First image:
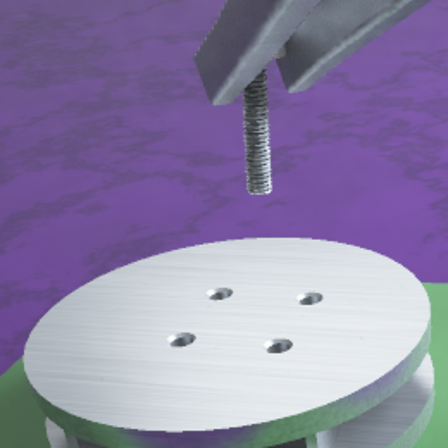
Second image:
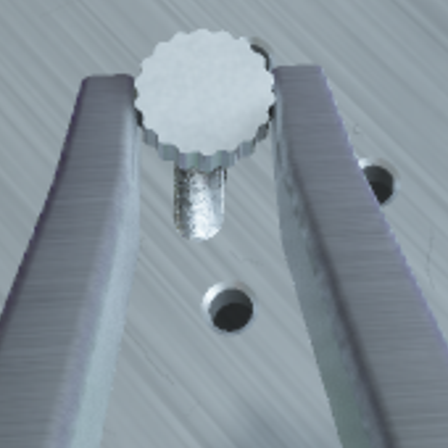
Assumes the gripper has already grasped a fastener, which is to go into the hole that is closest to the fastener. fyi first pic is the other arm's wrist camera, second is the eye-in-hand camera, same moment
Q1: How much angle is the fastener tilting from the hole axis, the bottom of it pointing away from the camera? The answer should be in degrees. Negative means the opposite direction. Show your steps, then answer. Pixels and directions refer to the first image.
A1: If it were straight, the fastener would be seen about 70° from end-on
It's seen about 73° from end-on
Its top leans 73 - 70 = 3° farther from the camera, so its bottom points closer to the camera
Answer: -3
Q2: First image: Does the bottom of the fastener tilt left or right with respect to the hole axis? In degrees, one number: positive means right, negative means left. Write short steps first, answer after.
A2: Bottom at x=259, y=191
20 mm back along its center line: x=255, y=103
If it were straight, that would be at x=245, y=105
The difference has a component of 9.7 px right
At about 4.44 px/mm, that's 9.7 / 4.44 = 2.2 mm
Its top leans asin(2.2 / 20) = 6° that way, so its bottom points left
Answer: -6
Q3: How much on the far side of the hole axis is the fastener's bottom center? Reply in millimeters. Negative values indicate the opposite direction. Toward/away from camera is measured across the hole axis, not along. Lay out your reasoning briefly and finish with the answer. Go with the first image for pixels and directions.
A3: The first image: bottom at x=259, y=191, hole at x=277, y=345
The second image: bottom at x=197, y=218, hole at x=230, y=307
Let g be the gap along the axis, d the offset away from the first image's camera, and s the offset to the right in the first image
s ≈ 1.6 mm
In the first image it looks 36.9 mm out along the axis: 0.88 g + 0.48 d = 36.9
In the second image it looks -1.2 mm across the axis (right is positive): 0.64 d + 0.77 s = -1.2
Solving: g = 44.0 mm, d = -3.8 mm
Answer: -3.8
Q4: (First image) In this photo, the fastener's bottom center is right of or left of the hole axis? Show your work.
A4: Bottom at x=259, y=191, hole at x=277, y=345
Gap along the axis ≈ 44.0 mm
Pushed straight in, it lands at x=284, y=351
Its miss has a component of 5.9 px right
Scale that way ≈ 3.78 px/mm
Offset = 5.9 / 3.78 = 1.6 mm
Answer: Right
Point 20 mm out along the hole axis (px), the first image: x=266, y=277
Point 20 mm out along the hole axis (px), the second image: x=217, y=257
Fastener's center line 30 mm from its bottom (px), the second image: x=203, y=110
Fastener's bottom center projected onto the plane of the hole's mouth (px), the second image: x=228, y=335
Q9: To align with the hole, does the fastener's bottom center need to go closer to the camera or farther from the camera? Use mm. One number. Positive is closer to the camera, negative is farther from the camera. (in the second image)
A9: -3.9
